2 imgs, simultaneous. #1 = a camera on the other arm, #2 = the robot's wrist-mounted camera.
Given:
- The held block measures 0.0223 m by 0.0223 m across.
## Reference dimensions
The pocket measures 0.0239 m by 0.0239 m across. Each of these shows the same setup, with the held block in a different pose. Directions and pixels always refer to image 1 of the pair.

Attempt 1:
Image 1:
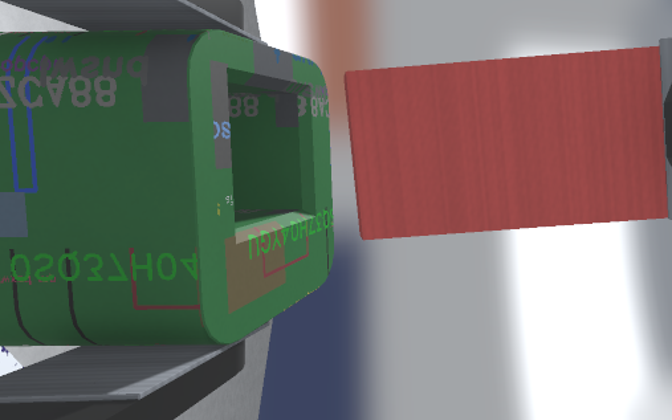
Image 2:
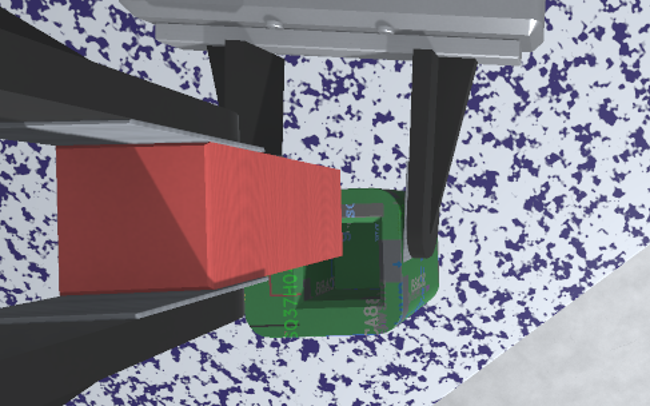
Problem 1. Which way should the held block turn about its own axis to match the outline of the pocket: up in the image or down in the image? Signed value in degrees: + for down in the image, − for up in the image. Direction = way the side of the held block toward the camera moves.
0

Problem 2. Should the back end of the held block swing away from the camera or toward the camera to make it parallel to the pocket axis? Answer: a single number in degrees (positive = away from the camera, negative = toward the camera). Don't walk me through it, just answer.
1

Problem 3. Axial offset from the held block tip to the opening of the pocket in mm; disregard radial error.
23.7 mm

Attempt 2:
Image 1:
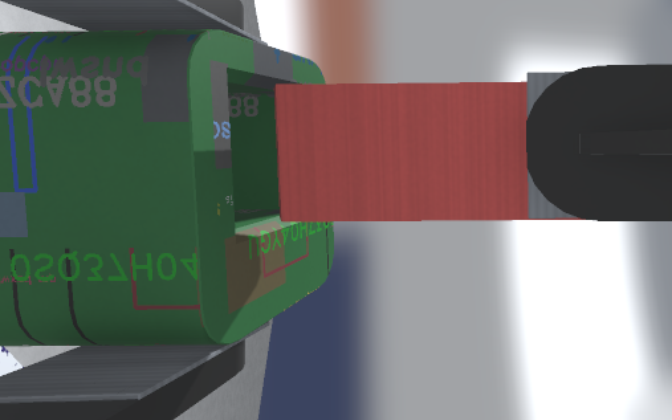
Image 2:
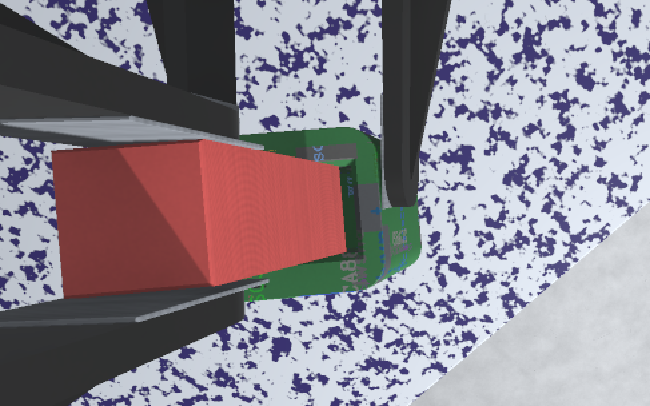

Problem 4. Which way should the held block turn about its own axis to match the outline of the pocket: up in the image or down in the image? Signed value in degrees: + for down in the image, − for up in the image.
0

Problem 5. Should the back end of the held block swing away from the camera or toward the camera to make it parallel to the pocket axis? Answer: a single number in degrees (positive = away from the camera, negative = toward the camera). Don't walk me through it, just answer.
0

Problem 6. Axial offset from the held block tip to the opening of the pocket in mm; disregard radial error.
5.4 mm
